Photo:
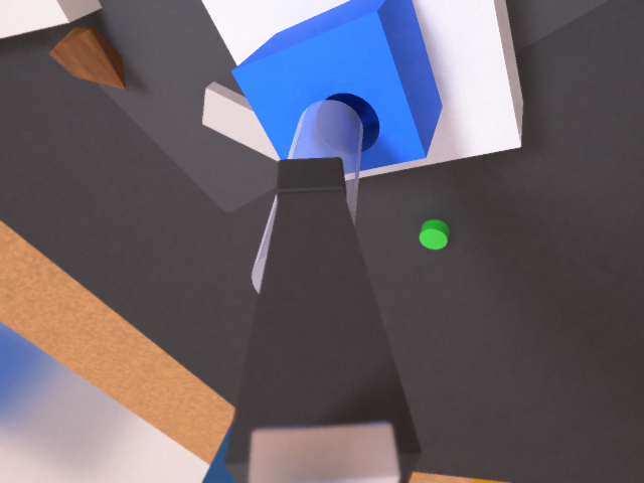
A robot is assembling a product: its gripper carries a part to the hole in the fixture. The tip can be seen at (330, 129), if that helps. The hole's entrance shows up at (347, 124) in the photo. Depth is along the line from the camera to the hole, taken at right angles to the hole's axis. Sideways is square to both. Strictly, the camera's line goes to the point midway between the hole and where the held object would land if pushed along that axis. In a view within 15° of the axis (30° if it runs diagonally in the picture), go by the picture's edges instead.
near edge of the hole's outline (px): (363, 99)
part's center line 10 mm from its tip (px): (328, 141)
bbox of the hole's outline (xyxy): [316, 93, 379, 153]
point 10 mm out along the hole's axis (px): (340, 136)
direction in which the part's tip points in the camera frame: [0.12, -0.70, 0.71]
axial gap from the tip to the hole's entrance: 4.6 mm
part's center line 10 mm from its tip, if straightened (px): (322, 141)
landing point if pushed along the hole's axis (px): (334, 124)
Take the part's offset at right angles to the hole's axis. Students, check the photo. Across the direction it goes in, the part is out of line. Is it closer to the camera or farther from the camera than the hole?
Farther
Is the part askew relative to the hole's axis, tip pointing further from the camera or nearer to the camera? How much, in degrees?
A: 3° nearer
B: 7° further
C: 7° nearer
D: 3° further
B
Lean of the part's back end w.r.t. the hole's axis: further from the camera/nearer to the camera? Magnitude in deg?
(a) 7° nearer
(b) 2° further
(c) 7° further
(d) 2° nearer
a
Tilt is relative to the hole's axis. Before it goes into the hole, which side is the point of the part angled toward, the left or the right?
It's angled toward the left.
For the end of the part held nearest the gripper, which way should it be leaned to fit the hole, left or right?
left
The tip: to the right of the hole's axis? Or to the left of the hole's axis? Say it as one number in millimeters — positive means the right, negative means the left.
-5.0
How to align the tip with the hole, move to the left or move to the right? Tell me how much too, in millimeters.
5.0 mm right
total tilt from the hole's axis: 13°
